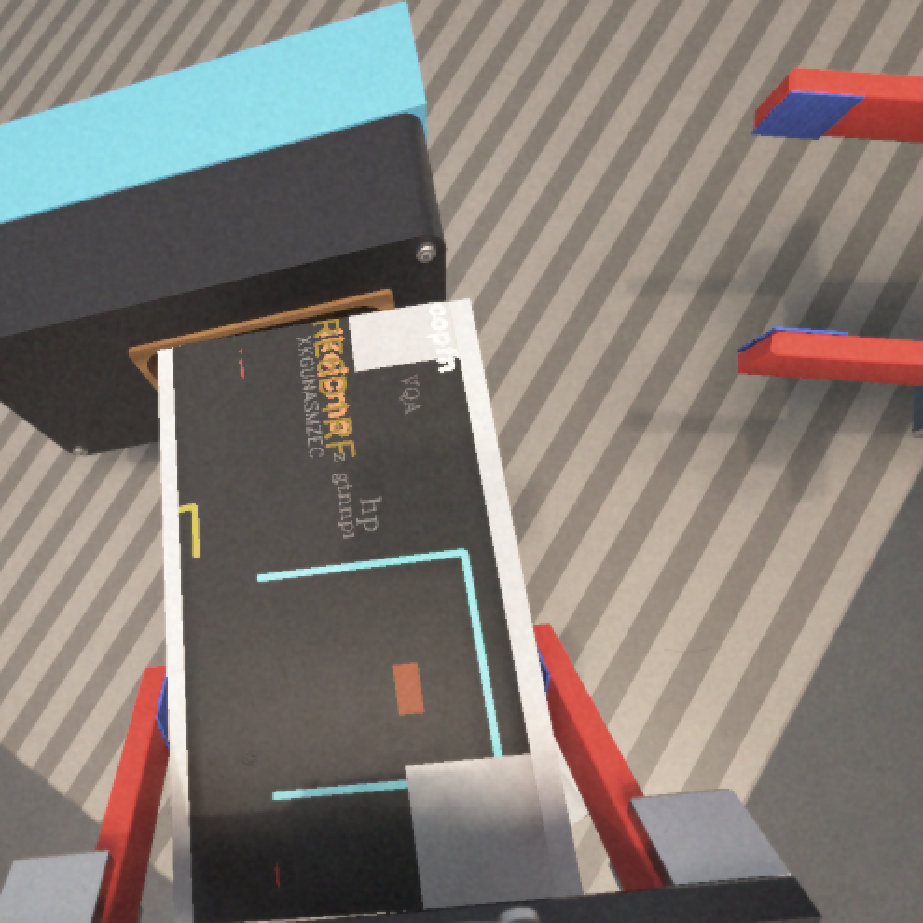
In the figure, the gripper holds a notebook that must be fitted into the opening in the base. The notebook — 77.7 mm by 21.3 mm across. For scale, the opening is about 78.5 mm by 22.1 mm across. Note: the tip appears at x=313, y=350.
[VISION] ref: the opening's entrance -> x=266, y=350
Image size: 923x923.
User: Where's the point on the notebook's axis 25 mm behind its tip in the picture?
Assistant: x=322, y=437
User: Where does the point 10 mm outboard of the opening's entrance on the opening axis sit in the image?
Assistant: x=269, y=378
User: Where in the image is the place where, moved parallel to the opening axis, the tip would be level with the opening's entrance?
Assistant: x=303, y=268
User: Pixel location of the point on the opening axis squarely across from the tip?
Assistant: x=273, y=421
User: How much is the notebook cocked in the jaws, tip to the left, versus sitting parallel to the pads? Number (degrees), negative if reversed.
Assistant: 0
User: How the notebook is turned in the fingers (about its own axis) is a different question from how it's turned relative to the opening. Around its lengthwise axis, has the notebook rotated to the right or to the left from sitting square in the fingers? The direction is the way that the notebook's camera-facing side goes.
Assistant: left
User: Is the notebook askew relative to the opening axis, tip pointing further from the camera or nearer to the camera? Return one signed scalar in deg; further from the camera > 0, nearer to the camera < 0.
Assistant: 1
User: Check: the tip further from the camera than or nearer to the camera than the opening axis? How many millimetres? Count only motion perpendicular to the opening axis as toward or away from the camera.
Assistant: 33.1 mm nearer
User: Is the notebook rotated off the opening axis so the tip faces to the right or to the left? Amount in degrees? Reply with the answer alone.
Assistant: 1° right
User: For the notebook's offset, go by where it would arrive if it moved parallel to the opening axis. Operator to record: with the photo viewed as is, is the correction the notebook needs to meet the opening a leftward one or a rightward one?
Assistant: Leftward
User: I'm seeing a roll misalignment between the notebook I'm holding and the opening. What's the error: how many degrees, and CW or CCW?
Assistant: 4° CW
